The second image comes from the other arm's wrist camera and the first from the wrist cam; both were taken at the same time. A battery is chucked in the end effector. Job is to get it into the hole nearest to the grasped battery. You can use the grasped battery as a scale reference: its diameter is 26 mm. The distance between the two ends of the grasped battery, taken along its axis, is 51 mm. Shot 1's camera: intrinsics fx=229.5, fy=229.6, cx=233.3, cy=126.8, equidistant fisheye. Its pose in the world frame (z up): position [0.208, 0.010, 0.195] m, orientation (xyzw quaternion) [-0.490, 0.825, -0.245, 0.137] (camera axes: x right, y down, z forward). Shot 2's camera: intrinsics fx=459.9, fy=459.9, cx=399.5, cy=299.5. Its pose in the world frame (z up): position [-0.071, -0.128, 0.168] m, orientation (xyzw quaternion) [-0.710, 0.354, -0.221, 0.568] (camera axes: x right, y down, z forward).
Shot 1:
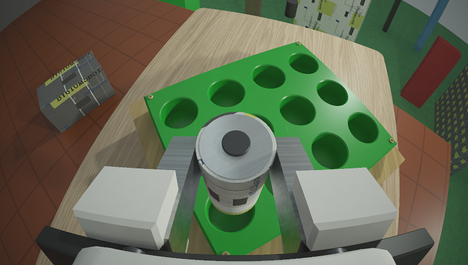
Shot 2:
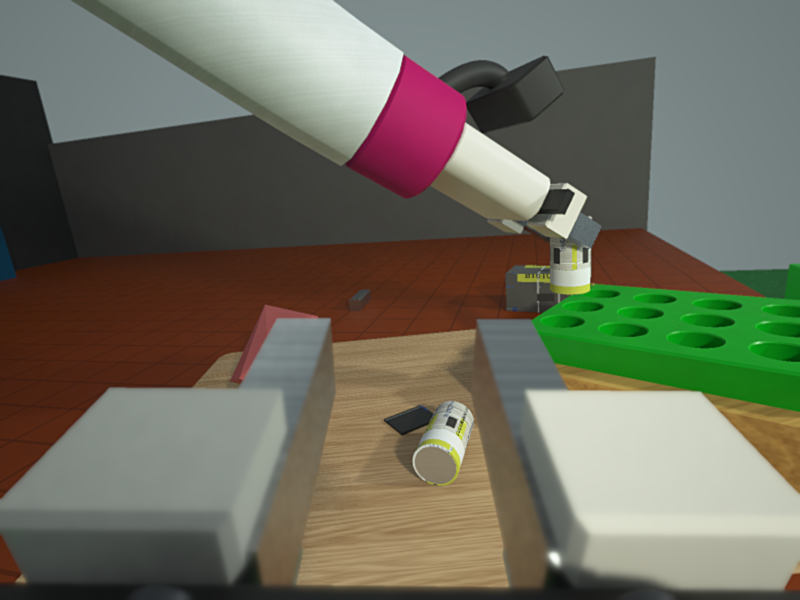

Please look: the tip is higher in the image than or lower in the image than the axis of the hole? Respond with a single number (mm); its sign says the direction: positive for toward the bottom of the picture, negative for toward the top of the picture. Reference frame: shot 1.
-5.0
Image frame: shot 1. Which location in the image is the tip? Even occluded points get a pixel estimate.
(233, 190)
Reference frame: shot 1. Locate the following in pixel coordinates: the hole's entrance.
(230, 208)
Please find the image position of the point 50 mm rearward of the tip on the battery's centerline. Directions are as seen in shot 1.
(236, 144)
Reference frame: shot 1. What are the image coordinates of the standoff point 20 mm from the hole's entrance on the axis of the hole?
(229, 200)
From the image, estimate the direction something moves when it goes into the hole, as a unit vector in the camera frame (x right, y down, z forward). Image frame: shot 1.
[-0.01, 0.54, 0.84]
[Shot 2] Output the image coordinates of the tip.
(569, 290)
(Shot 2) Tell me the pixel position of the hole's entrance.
(562, 320)
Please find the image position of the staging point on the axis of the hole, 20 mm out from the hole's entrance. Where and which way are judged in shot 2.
(562, 293)
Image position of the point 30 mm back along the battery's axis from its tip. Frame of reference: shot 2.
(570, 247)
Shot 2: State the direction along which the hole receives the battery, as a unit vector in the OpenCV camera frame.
[0.09, 0.96, 0.26]
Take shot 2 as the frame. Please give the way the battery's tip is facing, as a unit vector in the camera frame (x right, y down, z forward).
[0.09, 0.96, 0.26]
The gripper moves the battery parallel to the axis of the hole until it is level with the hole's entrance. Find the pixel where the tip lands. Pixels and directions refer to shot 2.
(569, 320)
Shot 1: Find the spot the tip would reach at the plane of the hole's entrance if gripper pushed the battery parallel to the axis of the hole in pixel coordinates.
(233, 200)
